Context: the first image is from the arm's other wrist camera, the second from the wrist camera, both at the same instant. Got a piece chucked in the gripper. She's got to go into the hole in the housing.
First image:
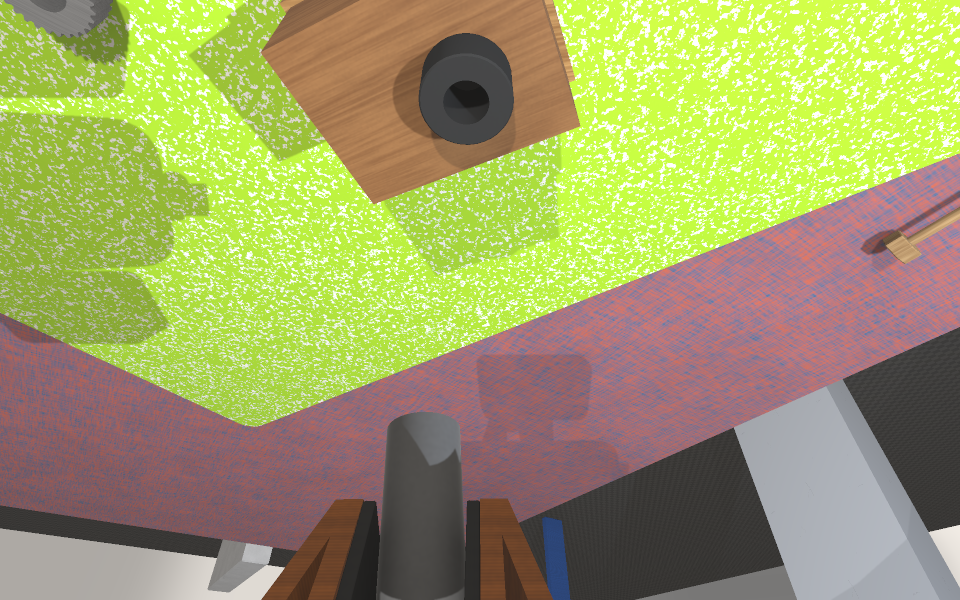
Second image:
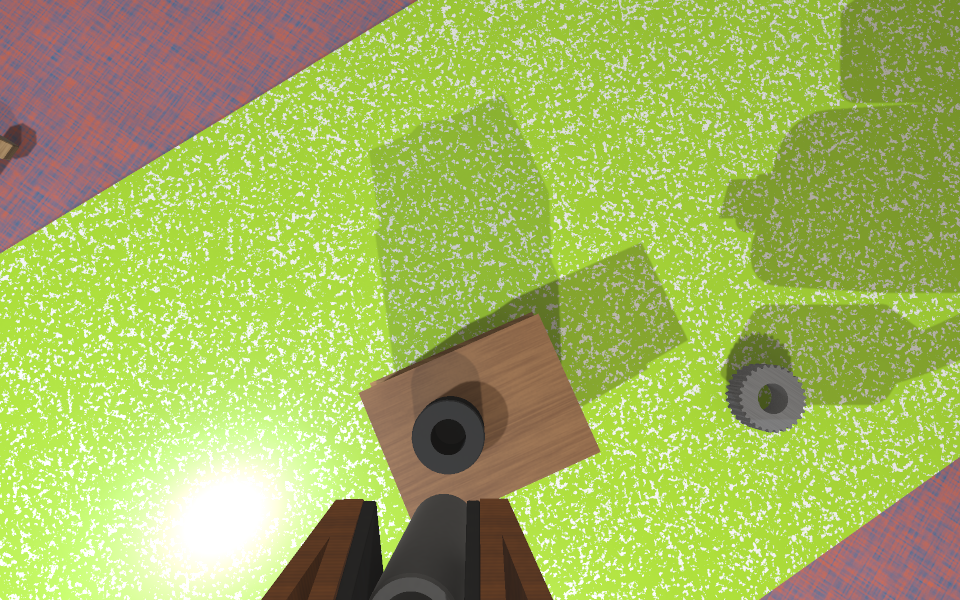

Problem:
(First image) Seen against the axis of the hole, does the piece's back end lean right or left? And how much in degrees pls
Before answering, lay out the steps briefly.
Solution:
Leading end at [423, 430]
10 mm back along its center line: [422, 510]
If it were straight, that would be at [417, 511]
The difference has a component of 5.1 px right
At about 8.81 px/mm, that's 5.1 / 8.81 = 0.6 mm
Its back end leans asin(0.6 / 10) = 3° that way, so its leading end points left
Final answer: 3 deg right
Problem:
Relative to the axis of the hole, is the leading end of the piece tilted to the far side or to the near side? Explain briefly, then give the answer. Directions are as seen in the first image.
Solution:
Leading end at [423, 430]
10 mm back along its center line: [422, 510]
If it were straight, that would be at [417, 511]
The difference has a component of 1.0 px to the near side
At about 2.97 px/mm, that's 1.0 / 2.97 = 0.3 mm
Its back end leans asin(0.3 / 10) = 2° that way, so its leading end points to the far side
Final answer: far side
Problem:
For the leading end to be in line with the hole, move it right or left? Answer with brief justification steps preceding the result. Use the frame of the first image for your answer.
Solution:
Leading end at [423, 430], hole at [466, 103]
Gap along the axis ≈ 80.7 mm
Pushed straight in, it lands at [447, 111]
Its miss has a component of 18.2 px left
Scale that way ≈ 4.32 px/mm
Offset = 18.2 / 4.32 = 4.2 mm
Final answer: right
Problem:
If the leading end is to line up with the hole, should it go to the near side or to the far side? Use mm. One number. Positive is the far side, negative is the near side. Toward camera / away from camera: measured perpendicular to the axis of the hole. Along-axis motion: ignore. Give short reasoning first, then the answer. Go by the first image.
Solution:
Leading end at [423, 430], hole at [466, 103]
Gap along the axis ≈ 80.7 mm
Pushed straight in, it lands at [447, 111]
Its miss has a component of 9.2 px to the far side
Scale that way ≈ 4.08 px/mm
Offset = 9.2 / 4.08 = 2.3 mm
Final answer: -2.3
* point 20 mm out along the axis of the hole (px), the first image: [465, 151]
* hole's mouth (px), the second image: [448, 437]
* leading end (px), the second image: [444, 527]
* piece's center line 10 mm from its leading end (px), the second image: [433, 560]
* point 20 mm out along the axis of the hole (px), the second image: [443, 450]
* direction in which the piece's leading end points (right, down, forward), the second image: [0.06, 0.06, 1.00]
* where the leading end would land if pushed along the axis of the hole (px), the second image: [462, 430]
